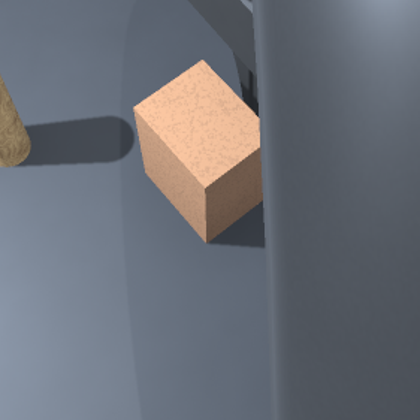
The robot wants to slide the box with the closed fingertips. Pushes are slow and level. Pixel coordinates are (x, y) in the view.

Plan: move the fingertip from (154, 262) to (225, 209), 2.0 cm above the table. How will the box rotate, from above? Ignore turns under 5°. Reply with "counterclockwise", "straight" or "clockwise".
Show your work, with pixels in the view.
In the view, it goes mostly right.
The center of mass is at (204, 155). Projected to the push's height, it's at (205, 172).
The push's line passes below the center of mass.
Pushing right, below the center of mass, turns it counterclockwise.
Answer: counterclockwise
